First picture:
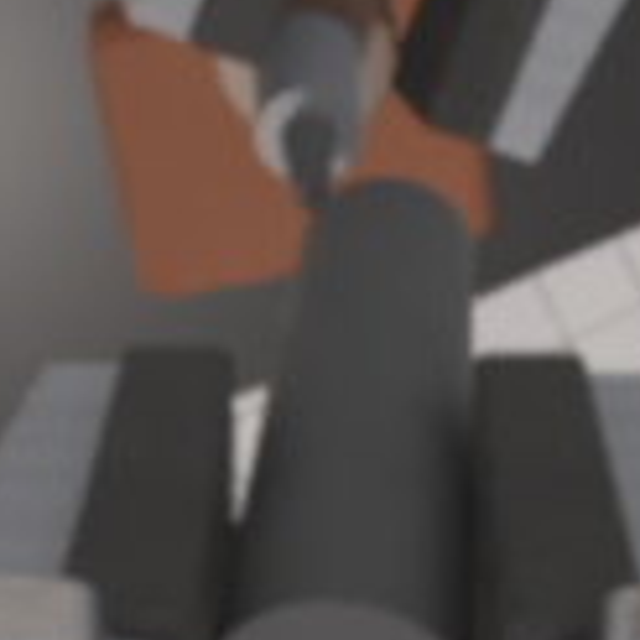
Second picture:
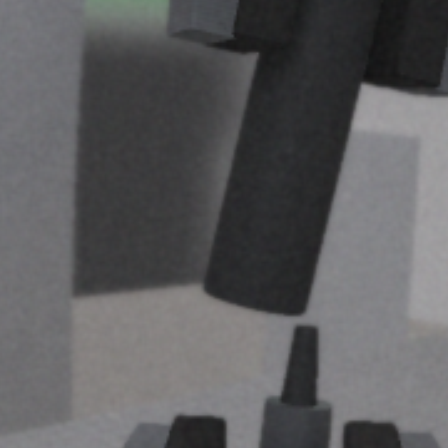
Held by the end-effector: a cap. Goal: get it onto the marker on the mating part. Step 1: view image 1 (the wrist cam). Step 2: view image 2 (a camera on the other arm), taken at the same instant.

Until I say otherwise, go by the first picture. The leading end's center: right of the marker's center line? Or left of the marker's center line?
right
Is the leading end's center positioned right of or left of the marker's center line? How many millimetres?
right, 5 mm
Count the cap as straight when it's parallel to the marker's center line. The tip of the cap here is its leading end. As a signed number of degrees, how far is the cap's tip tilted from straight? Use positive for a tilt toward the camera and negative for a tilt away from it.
-7°
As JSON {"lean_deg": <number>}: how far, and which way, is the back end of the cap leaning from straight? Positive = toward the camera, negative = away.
{"lean_deg": 7}
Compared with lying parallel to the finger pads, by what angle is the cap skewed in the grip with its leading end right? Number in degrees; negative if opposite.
3
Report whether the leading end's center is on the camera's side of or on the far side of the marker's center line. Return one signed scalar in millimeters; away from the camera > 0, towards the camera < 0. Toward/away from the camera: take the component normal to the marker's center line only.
4
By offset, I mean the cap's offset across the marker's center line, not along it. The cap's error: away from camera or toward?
Away from the camera.
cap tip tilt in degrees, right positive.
5
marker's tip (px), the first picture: (310, 196)
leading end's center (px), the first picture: (386, 255)
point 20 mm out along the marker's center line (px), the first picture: (315, 360)
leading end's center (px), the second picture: (253, 302)
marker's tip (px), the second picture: (306, 325)
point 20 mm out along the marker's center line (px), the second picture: (324, 151)
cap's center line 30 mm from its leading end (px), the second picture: (314, 50)
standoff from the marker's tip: 2 mm
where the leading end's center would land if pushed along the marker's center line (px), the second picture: (251, 319)
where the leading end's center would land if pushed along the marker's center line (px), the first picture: (384, 240)
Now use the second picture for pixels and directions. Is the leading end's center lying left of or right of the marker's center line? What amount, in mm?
left, 6 mm
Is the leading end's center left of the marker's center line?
yes
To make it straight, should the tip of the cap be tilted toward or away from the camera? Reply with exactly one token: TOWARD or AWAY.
TOWARD
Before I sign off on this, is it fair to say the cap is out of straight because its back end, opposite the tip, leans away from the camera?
No
